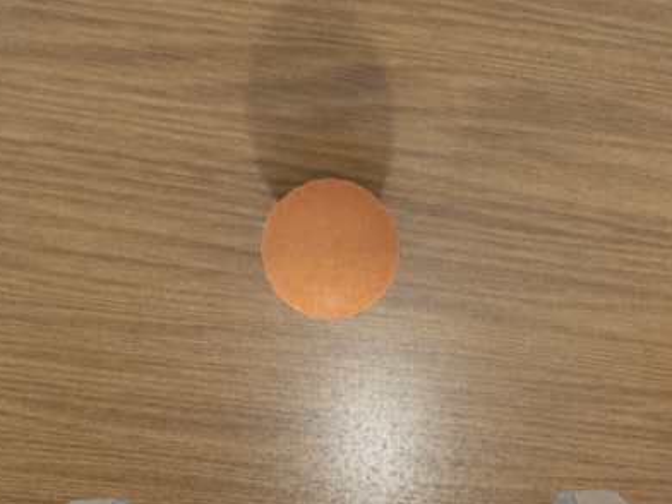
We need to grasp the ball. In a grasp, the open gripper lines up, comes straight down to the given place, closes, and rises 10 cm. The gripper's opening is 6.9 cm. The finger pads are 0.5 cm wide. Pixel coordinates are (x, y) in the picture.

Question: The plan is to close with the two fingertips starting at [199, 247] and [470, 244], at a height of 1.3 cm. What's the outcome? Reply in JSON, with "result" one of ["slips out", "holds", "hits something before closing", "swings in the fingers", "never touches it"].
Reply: {"result": "holds"}
